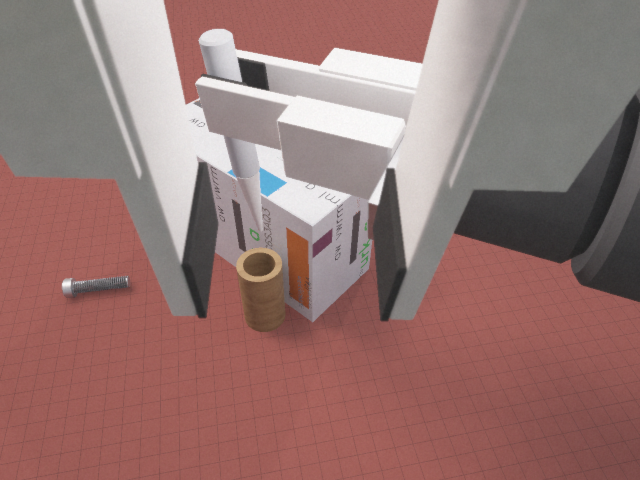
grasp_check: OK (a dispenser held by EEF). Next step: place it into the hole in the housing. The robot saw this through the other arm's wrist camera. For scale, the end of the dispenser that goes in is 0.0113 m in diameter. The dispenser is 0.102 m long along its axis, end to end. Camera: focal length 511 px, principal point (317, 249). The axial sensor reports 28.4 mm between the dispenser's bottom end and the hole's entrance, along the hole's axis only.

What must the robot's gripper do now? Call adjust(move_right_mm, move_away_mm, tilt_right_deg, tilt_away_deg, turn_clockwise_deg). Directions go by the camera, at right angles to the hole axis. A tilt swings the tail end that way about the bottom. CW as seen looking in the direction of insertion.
adjust(-2.8, 2.1, 5, 0, 0)

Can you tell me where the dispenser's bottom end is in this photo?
(260, 230)

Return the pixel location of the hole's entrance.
(259, 264)

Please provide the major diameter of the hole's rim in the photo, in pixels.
33

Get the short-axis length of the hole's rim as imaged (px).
24

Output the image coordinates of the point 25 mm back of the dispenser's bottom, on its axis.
(252, 193)

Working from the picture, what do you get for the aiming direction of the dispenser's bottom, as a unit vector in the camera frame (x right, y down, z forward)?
[0.08, 0.67, 0.74]

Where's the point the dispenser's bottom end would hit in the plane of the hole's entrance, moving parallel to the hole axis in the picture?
(264, 266)

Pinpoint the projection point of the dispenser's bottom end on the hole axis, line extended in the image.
(254, 227)
